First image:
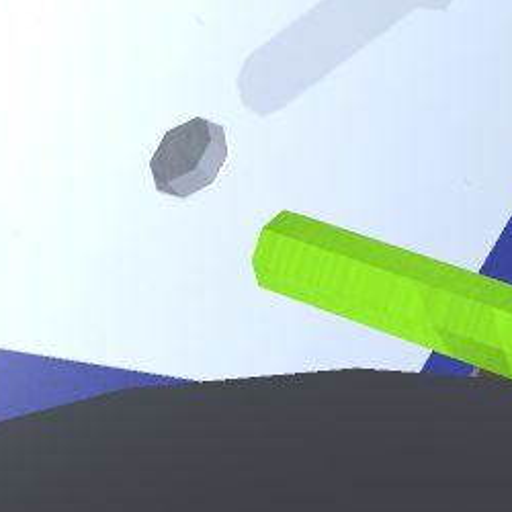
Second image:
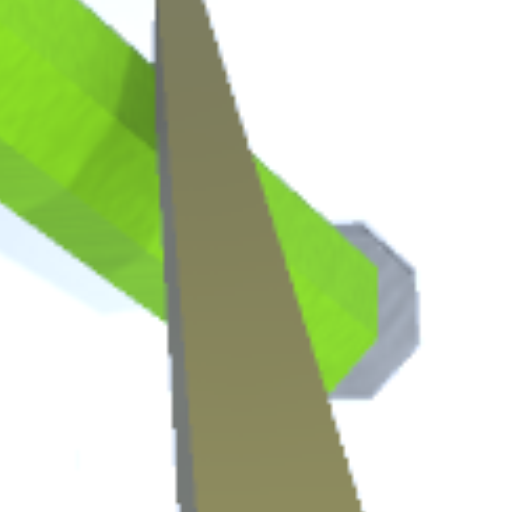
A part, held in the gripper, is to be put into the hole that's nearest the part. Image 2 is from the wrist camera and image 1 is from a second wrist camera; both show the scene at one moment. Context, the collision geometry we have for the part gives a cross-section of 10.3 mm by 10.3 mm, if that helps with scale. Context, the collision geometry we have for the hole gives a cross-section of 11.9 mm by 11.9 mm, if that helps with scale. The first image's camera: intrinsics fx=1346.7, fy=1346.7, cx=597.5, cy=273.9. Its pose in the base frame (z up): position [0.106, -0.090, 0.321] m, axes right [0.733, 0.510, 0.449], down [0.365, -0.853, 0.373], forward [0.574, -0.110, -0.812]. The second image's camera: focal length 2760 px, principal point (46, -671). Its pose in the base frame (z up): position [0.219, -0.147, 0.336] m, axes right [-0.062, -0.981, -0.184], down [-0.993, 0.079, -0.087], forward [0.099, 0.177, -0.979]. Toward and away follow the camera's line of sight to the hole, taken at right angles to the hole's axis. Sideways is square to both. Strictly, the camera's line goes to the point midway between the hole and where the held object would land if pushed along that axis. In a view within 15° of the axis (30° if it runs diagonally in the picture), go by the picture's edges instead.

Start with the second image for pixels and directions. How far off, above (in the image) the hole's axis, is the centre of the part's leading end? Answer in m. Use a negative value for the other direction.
-0.004
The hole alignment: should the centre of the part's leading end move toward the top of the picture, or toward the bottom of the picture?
Up
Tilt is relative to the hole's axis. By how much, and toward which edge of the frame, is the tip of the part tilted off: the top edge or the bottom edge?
8.3° toward the bottom edge
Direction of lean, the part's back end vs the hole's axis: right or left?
Left
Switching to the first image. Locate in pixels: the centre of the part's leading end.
(281, 250)
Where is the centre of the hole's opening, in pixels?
(191, 158)
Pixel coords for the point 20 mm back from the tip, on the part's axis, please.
(407, 294)
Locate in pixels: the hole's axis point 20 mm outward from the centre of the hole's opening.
(272, 224)
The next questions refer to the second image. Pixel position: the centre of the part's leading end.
(298, 308)
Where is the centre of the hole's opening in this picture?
(331, 309)
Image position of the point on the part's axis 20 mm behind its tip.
(169, 204)
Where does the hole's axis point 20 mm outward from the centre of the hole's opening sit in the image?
(299, 259)
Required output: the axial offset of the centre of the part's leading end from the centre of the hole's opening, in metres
0.028
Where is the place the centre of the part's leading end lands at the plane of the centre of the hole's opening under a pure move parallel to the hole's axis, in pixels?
(344, 371)
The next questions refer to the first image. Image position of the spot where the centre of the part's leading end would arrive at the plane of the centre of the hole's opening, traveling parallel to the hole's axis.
(165, 155)
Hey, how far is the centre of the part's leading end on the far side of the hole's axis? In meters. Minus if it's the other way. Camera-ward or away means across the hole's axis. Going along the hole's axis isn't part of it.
-0.004
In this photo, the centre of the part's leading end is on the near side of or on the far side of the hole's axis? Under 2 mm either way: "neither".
Near side
